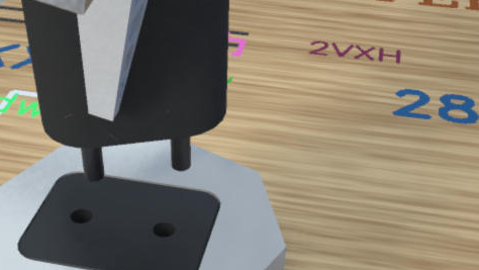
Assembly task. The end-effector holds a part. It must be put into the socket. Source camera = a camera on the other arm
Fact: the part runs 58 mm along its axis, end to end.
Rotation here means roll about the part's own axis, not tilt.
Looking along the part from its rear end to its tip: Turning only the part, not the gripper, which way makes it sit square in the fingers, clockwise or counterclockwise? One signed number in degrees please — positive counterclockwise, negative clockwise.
-24
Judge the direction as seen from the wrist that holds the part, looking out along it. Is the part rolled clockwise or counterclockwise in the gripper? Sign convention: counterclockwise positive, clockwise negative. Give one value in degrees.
24
